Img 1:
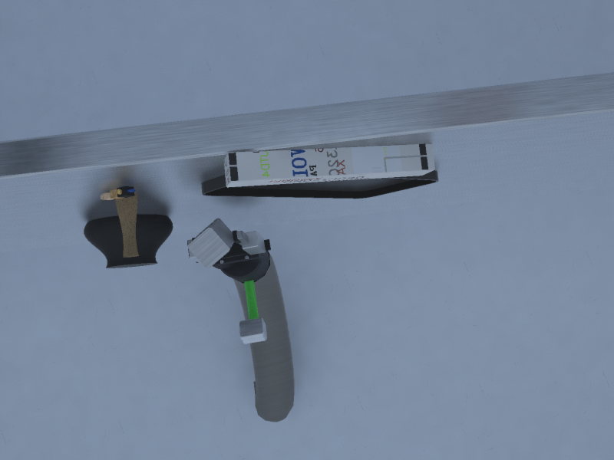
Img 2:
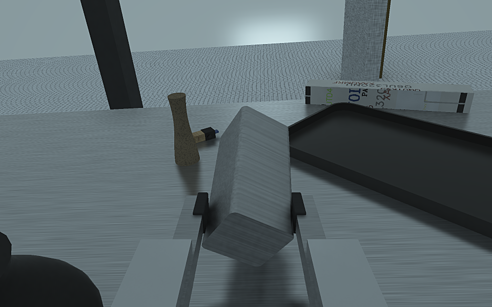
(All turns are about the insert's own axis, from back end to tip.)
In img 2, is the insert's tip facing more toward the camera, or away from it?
Away
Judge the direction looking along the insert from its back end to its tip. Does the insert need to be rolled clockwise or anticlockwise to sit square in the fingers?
Anticlockwise
